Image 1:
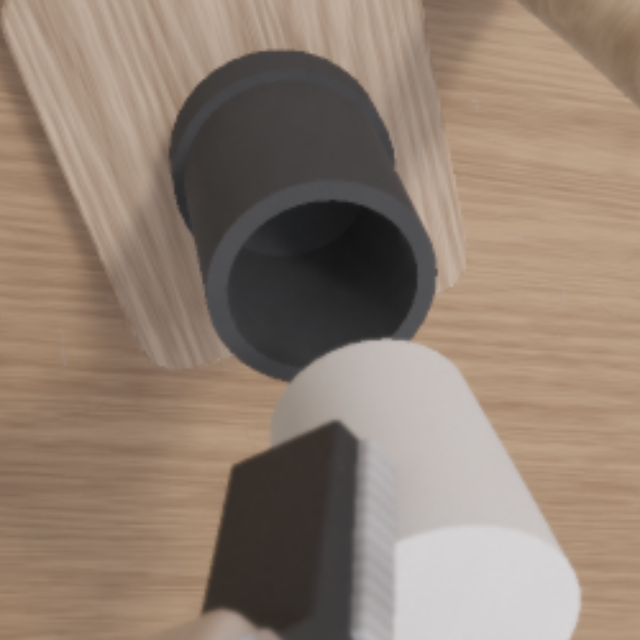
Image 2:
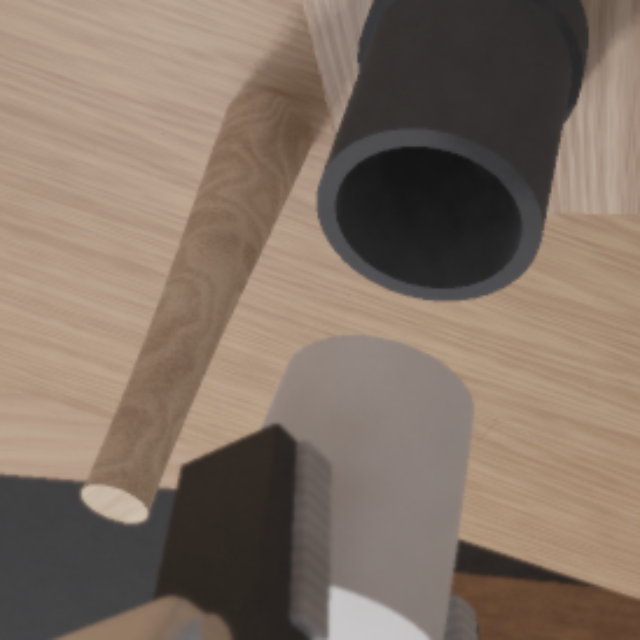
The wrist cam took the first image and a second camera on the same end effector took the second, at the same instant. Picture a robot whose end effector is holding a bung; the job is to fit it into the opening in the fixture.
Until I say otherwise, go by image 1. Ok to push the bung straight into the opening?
Yes. It's lined up and straight, so push it straight in.
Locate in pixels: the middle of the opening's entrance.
x=324, y=288
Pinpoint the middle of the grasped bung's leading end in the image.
x=372, y=426
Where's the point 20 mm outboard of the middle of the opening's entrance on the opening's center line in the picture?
x=347, y=357
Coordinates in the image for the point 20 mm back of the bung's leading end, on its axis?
x=405, y=522
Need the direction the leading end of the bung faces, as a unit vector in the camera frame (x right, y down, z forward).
[-0.23, -0.62, 0.75]
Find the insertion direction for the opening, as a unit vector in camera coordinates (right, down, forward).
[-0.23, -0.62, 0.75]
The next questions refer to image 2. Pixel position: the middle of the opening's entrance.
x=427, y=222
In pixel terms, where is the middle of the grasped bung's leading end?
x=378, y=399
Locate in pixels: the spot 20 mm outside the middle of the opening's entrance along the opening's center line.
x=403, y=311
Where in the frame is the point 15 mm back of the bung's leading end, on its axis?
x=355, y=483
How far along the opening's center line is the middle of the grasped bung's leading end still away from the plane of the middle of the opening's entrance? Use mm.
38 mm
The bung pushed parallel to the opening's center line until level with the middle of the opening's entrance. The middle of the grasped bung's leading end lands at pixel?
x=426, y=222
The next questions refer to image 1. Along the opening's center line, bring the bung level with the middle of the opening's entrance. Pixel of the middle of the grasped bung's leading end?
x=324, y=287
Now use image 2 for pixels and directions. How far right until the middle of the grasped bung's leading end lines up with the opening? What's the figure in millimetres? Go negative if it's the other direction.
0
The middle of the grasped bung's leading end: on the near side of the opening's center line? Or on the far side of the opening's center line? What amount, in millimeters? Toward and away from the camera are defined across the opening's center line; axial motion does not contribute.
0 mm
